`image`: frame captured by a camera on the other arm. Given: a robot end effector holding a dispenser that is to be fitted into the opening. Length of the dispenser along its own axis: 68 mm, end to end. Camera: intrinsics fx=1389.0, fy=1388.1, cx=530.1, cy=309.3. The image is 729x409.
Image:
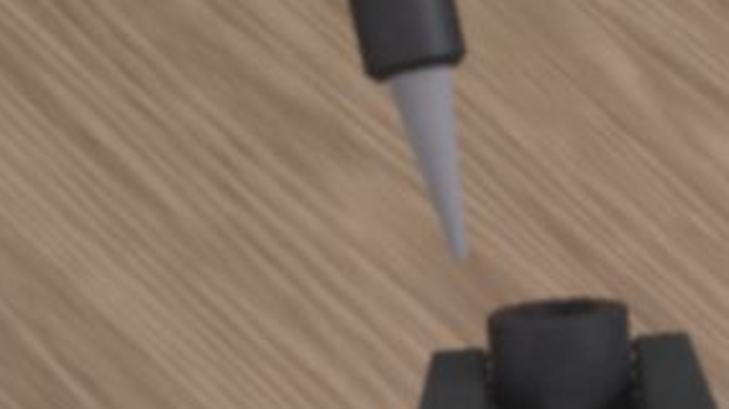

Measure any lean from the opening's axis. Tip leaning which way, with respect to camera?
Toward the camera.
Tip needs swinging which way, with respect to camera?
Away from the camera.
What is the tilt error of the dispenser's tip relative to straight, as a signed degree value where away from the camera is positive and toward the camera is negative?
-5°
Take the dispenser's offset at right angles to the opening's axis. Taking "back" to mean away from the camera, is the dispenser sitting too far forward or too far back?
too far forward
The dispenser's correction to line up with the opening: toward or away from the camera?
Away
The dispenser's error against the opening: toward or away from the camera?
Toward
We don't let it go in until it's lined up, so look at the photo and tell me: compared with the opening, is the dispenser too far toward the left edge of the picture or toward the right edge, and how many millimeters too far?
Toward the left edge, 9.6 mm
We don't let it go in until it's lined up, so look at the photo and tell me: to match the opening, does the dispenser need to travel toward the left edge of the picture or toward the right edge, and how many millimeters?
Toward the right edge, 9.6 mm
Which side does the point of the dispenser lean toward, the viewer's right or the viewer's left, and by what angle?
The viewer's right, 8°
